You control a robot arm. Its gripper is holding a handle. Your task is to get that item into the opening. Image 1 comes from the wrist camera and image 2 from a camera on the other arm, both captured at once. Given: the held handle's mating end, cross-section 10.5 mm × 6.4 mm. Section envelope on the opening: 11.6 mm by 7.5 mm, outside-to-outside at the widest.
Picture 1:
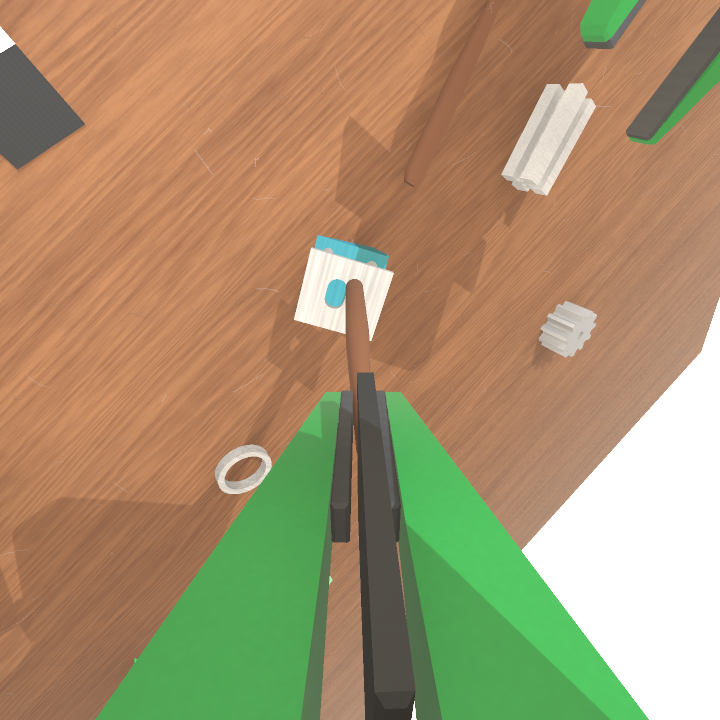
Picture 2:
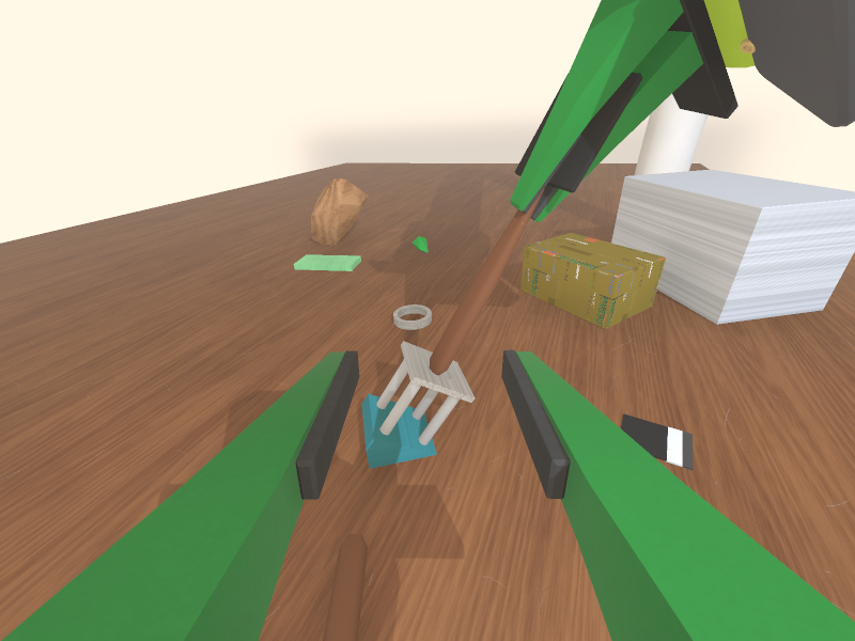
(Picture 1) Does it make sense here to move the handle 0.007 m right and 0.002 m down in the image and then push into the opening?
No. That move goes the wrong way. Swing the handle's rear end 4 degrees up in the image, pivoting on its leading end. Roll it 17 degrees clockwise, as seen from its rear end. Move the handle 0.007 m left and 0.002 m down in the image. Then slide it straight in.

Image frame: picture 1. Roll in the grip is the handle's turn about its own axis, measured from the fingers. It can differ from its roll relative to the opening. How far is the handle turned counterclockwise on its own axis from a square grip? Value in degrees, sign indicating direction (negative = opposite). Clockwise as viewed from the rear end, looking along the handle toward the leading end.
0
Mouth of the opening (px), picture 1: (335, 294)
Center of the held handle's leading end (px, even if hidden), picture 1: (354, 289)
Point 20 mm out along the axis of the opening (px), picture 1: (333, 308)
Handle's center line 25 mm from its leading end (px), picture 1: (355, 313)
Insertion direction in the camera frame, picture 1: [-0.01, -0.40, 0.91]
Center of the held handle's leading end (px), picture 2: (434, 371)
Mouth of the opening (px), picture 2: (443, 370)
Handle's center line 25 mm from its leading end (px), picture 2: (461, 323)
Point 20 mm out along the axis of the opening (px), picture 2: (466, 336)
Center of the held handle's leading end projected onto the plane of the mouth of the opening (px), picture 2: (434, 371)
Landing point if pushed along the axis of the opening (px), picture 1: (354, 289)

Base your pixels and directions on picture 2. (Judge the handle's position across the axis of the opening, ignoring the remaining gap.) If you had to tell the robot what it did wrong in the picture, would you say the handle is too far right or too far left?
I'd say it's too far left.
